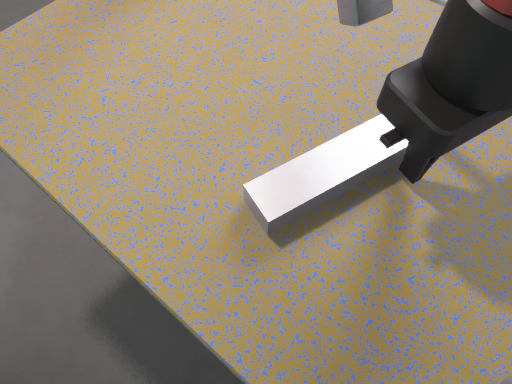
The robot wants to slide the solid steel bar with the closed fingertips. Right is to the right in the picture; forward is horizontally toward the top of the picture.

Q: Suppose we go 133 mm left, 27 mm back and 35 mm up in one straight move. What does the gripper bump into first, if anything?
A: The solid steel bar
